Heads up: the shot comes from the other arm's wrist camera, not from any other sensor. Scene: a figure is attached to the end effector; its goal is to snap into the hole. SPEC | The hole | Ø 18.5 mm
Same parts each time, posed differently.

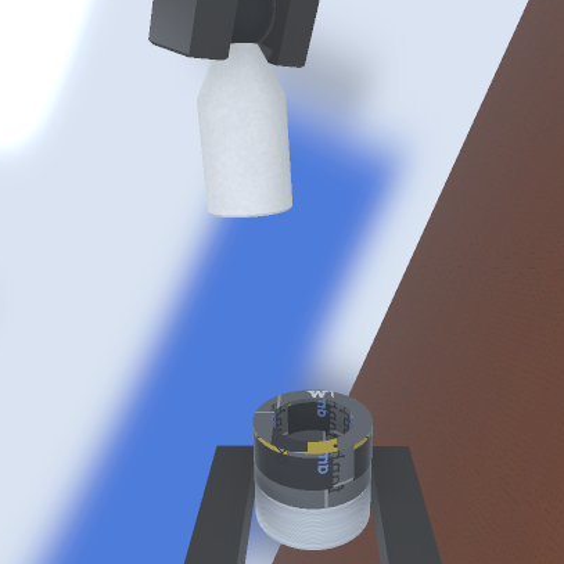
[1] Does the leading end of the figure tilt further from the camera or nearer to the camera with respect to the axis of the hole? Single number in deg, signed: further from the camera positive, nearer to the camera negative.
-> -1
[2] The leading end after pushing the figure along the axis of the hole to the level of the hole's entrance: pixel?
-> [257, 424]

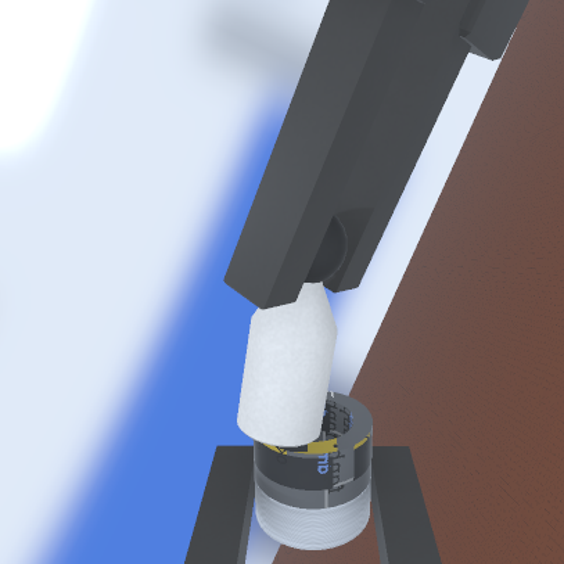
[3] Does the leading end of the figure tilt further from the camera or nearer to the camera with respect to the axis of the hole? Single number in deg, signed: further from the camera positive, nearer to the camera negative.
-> -5
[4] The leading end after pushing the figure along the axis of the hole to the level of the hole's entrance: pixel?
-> [279, 455]

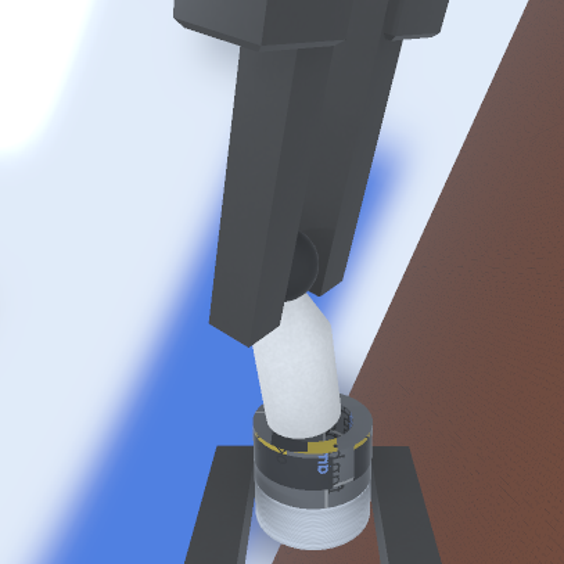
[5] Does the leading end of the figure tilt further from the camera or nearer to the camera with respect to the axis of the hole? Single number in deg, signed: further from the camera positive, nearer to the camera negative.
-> 9
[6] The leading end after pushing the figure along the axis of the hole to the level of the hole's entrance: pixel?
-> [304, 420]

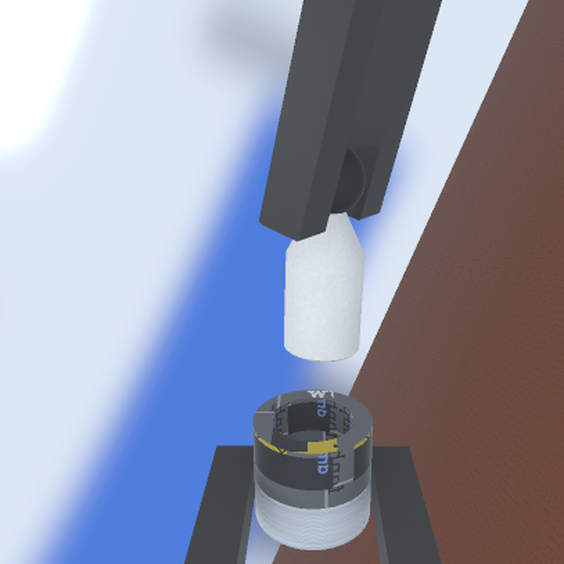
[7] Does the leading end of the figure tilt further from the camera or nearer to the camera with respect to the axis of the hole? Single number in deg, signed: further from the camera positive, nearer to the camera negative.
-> 0
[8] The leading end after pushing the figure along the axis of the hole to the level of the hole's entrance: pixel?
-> [321, 411]

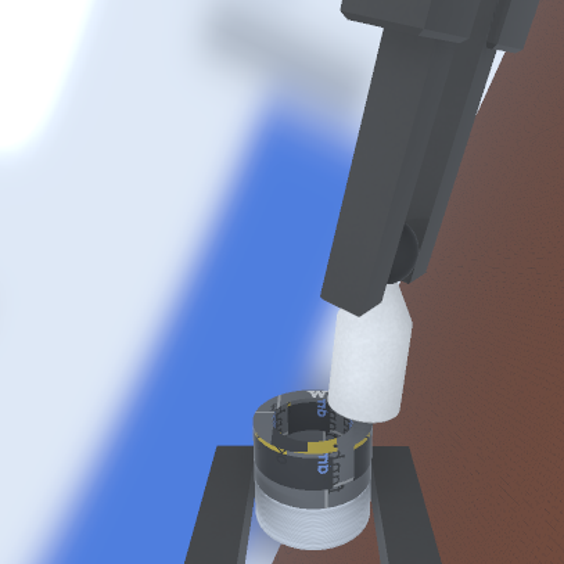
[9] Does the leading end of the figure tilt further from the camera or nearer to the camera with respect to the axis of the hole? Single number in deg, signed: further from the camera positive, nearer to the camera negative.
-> -1
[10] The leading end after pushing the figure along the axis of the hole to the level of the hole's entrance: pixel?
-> [363, 408]
